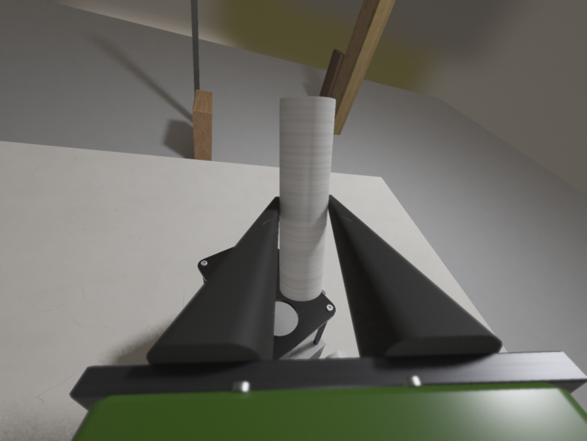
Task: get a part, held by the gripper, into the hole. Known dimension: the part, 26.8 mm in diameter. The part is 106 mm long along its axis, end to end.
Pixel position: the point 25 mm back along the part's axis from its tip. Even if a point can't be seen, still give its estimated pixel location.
(301, 251)
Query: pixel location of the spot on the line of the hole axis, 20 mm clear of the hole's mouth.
(282, 299)
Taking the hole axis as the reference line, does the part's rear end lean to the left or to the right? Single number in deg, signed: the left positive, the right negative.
9
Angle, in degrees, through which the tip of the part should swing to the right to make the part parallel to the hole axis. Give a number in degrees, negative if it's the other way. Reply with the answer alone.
-9
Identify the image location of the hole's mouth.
(279, 316)
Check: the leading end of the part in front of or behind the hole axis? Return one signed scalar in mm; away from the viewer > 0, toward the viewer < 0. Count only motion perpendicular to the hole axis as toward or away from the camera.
4.0
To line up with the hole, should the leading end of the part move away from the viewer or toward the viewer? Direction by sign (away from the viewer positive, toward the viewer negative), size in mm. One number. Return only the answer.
-4.0
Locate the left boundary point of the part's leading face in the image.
(279, 285)
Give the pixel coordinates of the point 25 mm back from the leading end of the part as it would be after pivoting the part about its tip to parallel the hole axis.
(307, 259)
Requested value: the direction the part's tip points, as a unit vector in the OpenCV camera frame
[-0.02, 0.94, 0.35]
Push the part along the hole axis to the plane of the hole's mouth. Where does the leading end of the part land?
(293, 314)
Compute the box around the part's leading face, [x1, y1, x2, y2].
[279, 275, 321, 301]
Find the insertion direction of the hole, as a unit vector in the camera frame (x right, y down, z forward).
[-0.14, 0.79, 0.60]
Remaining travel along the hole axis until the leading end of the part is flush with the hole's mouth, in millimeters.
31.8 mm
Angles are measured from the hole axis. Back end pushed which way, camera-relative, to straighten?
Toward the camera.
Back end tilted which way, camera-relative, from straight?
Away from the camera.
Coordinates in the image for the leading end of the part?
(300, 286)
